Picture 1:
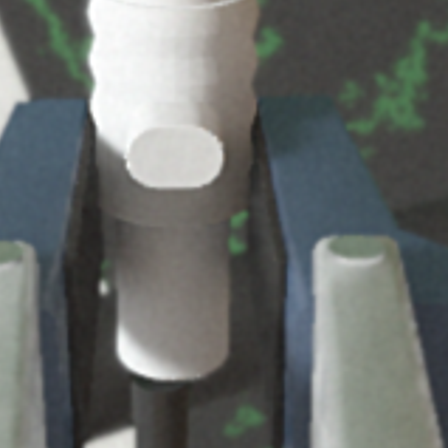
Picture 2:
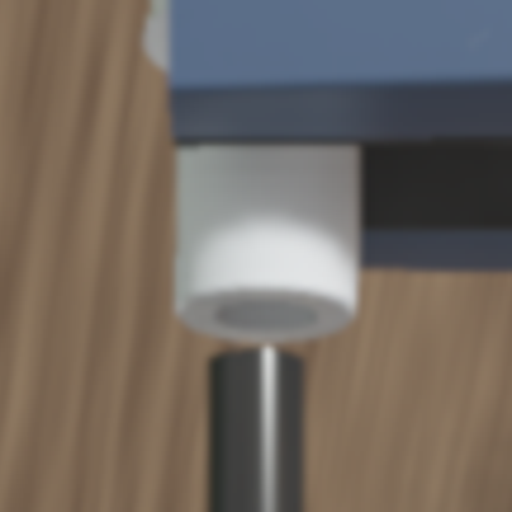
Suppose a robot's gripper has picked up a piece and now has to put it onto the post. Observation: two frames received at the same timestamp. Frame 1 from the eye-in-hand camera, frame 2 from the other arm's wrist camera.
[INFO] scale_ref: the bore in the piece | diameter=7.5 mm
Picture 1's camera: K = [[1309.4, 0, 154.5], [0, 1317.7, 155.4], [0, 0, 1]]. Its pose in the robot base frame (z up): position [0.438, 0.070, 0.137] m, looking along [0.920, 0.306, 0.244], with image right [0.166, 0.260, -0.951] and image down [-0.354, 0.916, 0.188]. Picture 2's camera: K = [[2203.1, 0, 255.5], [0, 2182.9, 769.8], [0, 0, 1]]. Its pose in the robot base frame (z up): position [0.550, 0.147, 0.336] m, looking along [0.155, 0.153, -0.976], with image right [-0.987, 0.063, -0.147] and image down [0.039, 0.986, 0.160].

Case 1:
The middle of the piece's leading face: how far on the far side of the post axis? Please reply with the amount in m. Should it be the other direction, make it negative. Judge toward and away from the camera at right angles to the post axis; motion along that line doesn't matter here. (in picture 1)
-0.0007
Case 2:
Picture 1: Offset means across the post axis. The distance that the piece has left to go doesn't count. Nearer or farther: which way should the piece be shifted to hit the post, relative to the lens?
Farther
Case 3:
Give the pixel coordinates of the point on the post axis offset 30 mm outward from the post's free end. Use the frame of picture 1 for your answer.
x=157, y=141
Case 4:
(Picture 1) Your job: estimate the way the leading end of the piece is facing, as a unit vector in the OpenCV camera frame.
[0.00, 0.92, 0.39]
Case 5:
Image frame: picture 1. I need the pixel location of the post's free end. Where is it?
x=160, y=376
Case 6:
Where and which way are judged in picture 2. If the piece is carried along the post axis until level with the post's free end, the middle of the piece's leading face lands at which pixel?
x=266, y=368
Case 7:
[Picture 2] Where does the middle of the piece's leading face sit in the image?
x=266, y=316
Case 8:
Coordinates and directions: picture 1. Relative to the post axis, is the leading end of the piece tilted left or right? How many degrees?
left, 1°
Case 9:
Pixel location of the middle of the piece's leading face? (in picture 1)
x=173, y=351
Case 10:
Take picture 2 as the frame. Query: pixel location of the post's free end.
x=256, y=362
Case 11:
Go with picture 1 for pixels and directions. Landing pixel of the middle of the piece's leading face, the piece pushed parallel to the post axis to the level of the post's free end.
x=173, y=379
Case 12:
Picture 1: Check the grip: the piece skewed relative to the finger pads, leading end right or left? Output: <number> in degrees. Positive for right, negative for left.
-1
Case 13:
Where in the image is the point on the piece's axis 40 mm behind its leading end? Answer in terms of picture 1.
x=174, y=23
